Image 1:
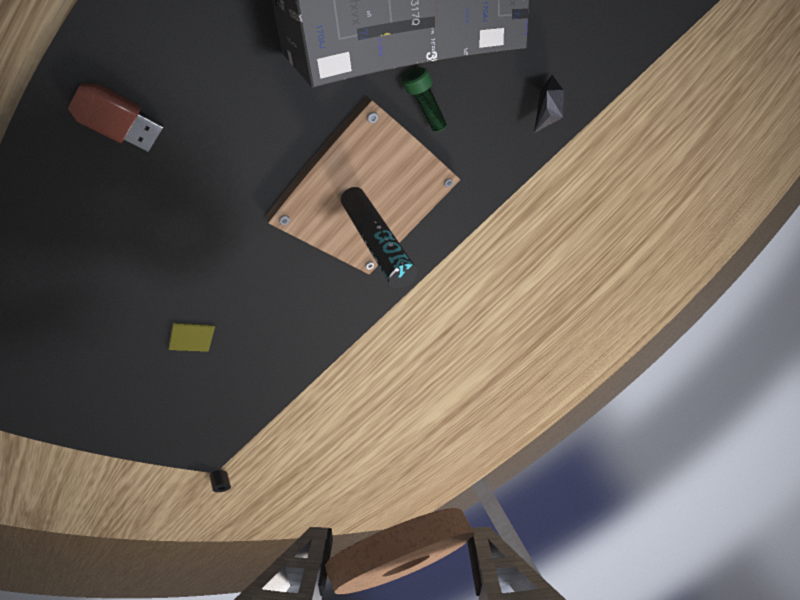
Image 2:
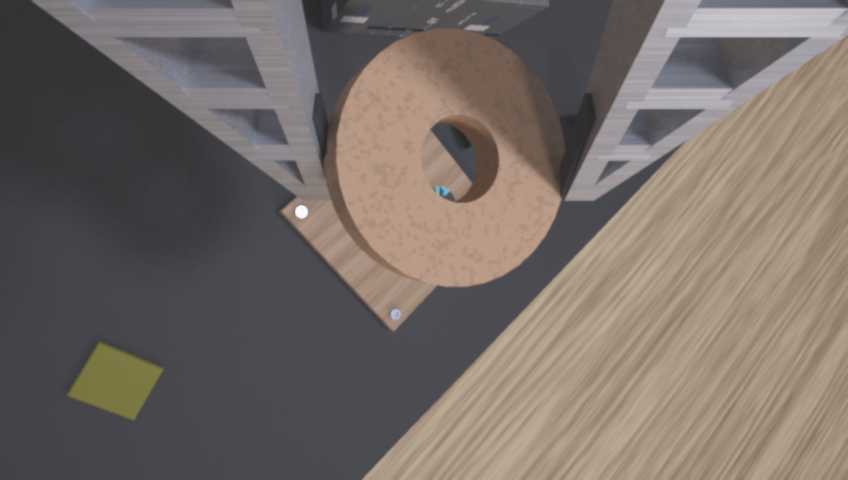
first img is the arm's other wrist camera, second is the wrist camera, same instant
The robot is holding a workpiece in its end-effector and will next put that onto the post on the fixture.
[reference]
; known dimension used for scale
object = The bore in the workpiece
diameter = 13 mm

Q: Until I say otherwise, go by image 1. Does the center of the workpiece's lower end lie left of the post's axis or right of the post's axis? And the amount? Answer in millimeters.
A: Left, 40.2 mm

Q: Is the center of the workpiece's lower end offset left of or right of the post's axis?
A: Left

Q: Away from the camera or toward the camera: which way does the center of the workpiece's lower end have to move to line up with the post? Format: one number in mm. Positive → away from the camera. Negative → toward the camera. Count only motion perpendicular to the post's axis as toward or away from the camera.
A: 14.1

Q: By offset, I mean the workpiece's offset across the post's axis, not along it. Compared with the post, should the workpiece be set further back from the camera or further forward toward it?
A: Further back

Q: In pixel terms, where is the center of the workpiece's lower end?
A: (394, 542)

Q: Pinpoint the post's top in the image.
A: (403, 276)

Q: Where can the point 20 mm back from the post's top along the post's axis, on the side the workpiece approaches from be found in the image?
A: (426, 312)

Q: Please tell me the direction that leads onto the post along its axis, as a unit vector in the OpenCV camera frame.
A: [-0.40, -0.67, 0.62]

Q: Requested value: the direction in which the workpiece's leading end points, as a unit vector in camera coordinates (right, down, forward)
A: [-0.40, -0.67, 0.62]

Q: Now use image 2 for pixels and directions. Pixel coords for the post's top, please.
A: (439, 204)

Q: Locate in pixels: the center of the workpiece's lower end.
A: (440, 163)

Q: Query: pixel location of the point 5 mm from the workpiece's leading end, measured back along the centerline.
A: (454, 160)

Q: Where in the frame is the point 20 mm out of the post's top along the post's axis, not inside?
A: (468, 203)

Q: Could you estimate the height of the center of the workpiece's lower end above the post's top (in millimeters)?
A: 89.7 mm

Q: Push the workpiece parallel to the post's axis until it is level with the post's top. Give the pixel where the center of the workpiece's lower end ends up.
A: (313, 190)

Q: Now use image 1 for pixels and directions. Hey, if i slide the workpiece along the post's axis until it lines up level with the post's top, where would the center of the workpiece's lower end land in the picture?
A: (295, 302)

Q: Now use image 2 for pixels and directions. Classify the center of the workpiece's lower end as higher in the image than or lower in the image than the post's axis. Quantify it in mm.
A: Higher, 8.8 mm

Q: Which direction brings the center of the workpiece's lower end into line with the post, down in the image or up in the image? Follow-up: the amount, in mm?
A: Down, 8.8 mm
